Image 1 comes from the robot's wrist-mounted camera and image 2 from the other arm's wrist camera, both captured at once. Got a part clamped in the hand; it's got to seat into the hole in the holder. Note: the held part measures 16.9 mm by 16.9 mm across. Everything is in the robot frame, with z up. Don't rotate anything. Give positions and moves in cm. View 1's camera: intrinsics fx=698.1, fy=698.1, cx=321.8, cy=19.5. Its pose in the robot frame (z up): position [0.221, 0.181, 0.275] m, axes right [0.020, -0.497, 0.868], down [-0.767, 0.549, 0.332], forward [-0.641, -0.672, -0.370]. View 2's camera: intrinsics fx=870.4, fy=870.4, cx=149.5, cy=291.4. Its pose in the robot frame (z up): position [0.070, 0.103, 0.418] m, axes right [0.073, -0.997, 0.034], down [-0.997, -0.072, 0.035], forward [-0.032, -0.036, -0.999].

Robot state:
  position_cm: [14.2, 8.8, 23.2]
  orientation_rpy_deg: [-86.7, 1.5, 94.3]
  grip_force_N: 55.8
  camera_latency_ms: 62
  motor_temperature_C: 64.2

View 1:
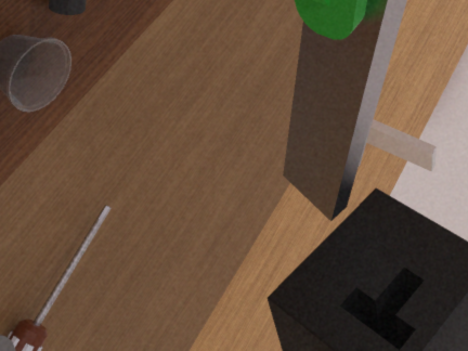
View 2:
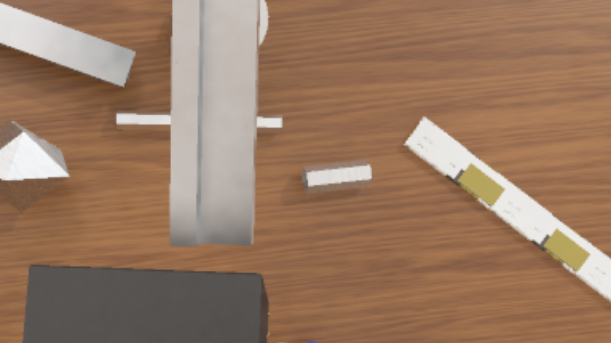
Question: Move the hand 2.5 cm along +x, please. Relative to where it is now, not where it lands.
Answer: [2.5, 0.0, 0.0]
